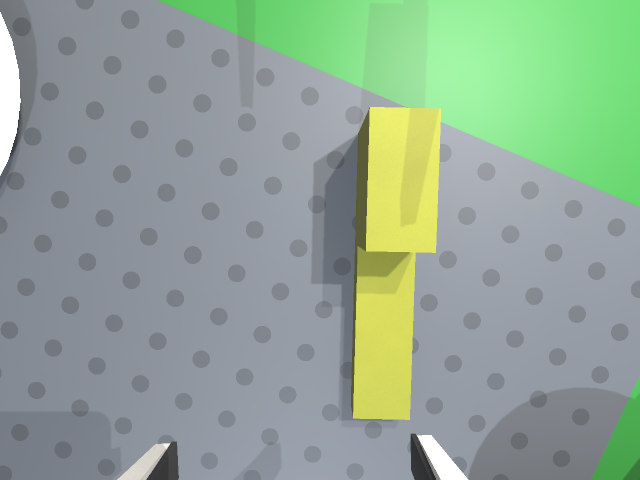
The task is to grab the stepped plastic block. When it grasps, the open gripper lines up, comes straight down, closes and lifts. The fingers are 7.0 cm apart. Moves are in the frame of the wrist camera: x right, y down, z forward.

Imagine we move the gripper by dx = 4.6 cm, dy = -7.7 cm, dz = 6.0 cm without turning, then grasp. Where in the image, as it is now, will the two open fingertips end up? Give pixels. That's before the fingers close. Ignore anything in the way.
(326, 215) and (482, 210)

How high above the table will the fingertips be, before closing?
4.7 cm

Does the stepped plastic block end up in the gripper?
Yes.

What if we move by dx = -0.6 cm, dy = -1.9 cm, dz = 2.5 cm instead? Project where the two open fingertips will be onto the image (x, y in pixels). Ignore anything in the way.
(185, 369) and (377, 362)
